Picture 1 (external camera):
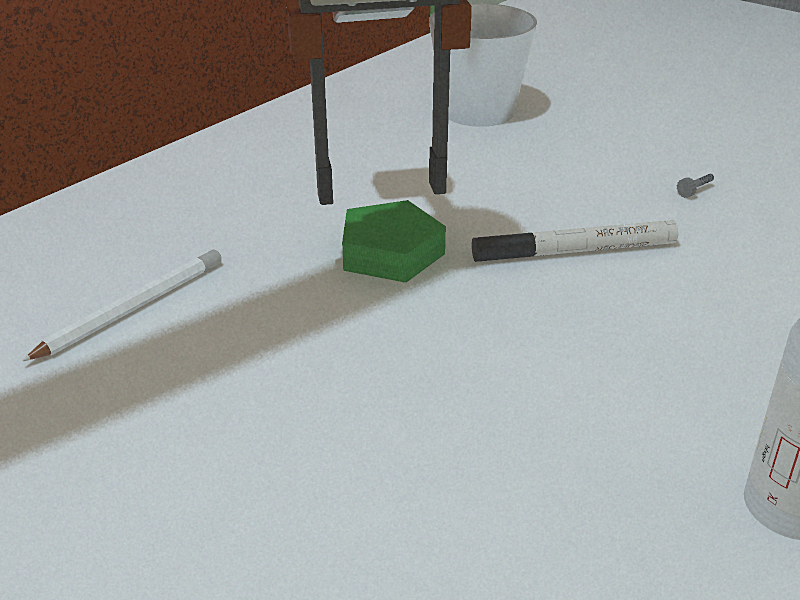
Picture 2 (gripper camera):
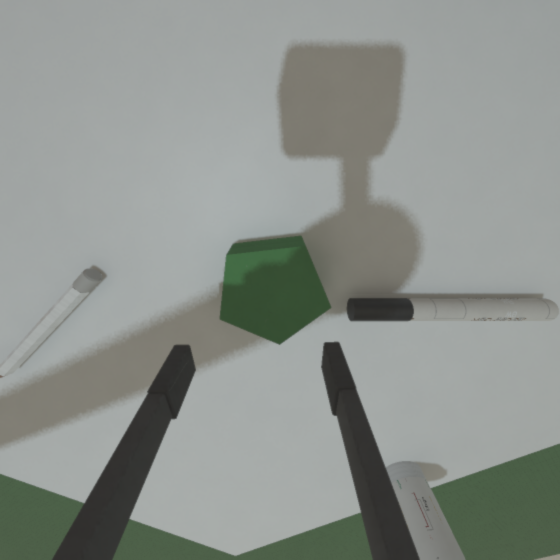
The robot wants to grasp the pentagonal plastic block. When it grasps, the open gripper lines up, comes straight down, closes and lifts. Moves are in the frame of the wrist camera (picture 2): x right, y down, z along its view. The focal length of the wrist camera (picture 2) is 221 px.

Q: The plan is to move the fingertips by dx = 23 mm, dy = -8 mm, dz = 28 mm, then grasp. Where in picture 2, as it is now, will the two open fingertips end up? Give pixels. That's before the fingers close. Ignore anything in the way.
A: [247, 328] and [350, 326]

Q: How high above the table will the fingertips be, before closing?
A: 26 mm

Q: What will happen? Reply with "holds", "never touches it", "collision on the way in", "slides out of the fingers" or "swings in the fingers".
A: never touches it

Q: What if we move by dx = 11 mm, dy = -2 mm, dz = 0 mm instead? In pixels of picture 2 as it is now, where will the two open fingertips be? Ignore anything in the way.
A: [216, 354] and [344, 351]

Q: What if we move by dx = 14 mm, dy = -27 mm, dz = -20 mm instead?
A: [209, 309] and [365, 306]

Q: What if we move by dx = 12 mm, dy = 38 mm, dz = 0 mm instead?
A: [217, 433] and [345, 430]

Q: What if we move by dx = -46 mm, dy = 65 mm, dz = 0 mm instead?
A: [100, 488] and [229, 484]

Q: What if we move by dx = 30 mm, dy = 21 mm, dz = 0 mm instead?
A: [254, 400] and [382, 397]

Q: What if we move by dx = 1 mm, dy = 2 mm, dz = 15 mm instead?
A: [206, 351] and [319, 349]

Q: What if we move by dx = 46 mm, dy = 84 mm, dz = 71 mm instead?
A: [283, 430] and [361, 428]

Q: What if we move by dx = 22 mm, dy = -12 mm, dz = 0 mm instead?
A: [237, 332] and [365, 330]
